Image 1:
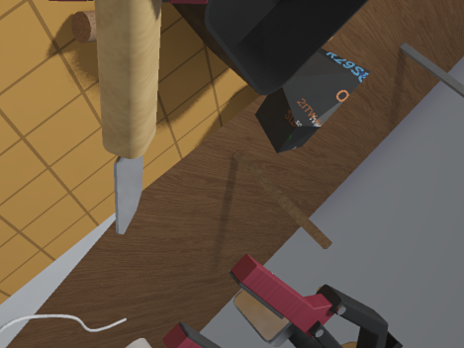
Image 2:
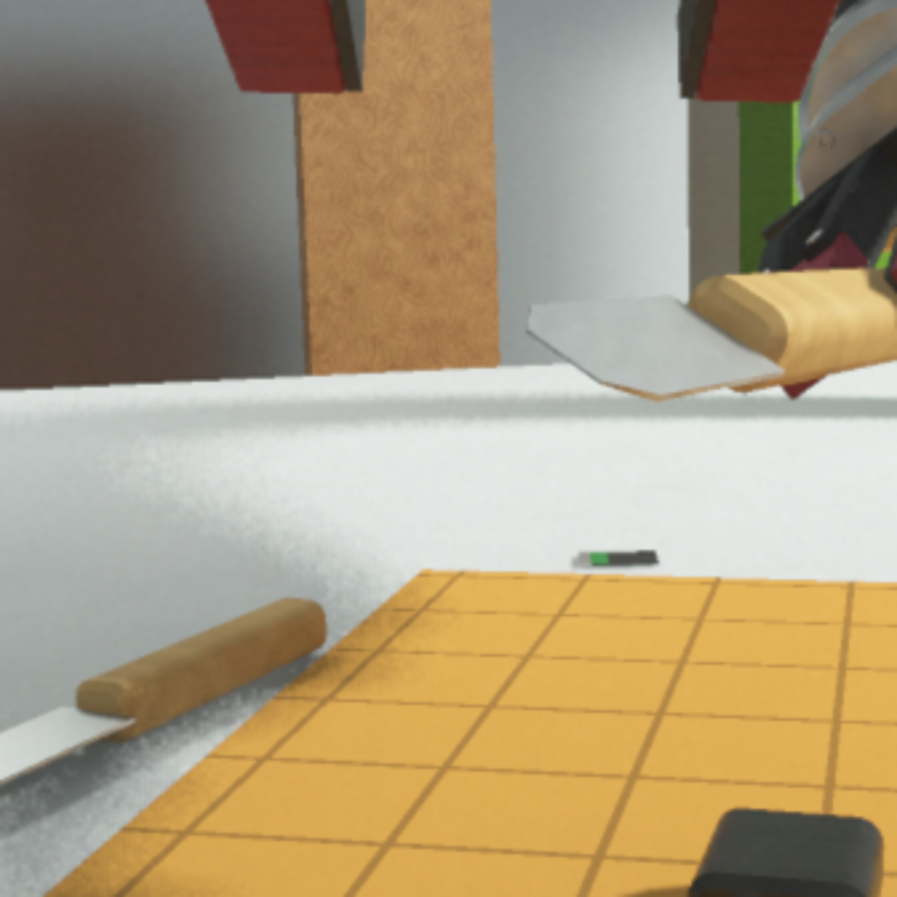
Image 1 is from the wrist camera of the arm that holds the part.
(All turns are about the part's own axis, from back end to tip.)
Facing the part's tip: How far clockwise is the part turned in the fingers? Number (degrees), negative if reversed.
-24
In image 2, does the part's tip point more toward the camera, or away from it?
Toward
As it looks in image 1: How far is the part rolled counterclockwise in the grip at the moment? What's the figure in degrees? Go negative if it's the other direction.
-24
